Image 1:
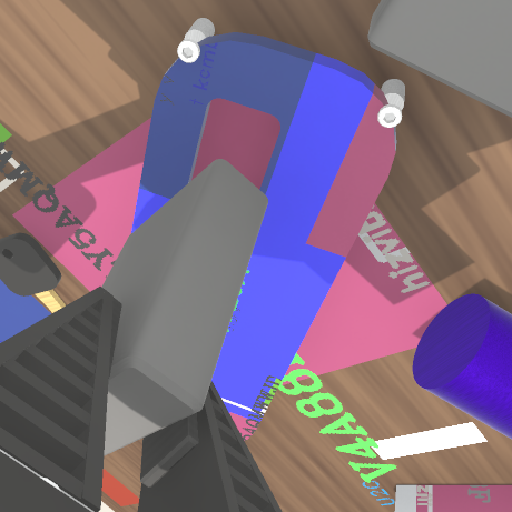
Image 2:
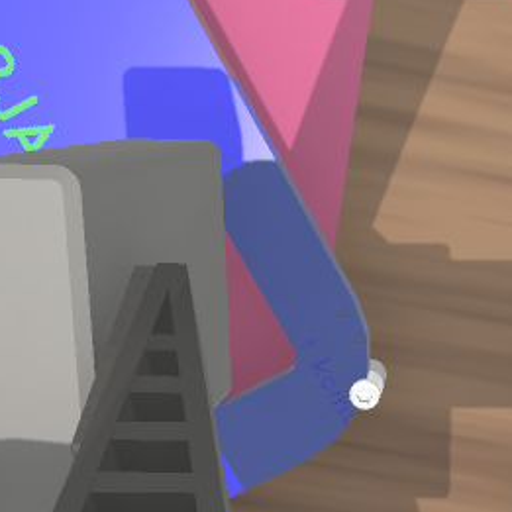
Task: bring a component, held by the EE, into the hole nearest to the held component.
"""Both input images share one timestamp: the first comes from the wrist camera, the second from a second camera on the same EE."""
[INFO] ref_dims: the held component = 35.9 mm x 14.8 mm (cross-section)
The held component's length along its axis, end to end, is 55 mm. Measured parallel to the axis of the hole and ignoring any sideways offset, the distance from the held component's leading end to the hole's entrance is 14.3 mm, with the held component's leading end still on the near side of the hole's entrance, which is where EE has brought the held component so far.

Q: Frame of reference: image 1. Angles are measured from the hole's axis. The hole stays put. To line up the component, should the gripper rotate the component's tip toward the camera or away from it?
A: Rotate the tip 2° away from the camera.

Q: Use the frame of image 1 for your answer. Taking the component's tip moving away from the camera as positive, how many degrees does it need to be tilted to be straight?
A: 2°

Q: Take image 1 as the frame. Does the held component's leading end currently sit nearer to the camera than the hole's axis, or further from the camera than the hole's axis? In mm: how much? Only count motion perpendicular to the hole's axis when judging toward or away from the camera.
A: 3.7 mm further

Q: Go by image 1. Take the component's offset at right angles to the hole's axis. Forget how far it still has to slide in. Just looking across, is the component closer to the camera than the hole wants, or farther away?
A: farther away

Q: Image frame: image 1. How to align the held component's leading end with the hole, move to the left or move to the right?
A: Right

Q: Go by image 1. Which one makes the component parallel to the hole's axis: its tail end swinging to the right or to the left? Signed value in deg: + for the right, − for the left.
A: -1

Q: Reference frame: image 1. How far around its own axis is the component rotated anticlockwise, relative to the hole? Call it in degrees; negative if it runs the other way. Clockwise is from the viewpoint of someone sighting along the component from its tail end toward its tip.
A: -28

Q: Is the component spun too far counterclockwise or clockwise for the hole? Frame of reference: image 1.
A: Clockwise
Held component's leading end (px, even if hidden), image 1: (195, 218)
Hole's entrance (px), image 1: (226, 176)
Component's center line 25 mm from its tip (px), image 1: (161, 295)
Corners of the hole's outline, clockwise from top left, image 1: (209, 94), (284, 118), (240, 245), (178, 224)
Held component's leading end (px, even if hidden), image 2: (174, 270)
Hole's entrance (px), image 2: (193, 283)
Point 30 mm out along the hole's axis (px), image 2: (137, 327)
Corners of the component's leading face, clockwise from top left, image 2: (121, 146), (214, 148), (225, 388), (137, 387)
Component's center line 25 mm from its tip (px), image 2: (116, 303)
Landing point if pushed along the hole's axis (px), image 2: (198, 254)
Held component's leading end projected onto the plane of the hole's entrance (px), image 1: (211, 183)

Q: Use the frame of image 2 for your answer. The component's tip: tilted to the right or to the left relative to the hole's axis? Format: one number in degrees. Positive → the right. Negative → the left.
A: 1

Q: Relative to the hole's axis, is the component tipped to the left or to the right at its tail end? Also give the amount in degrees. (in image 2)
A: 1° left
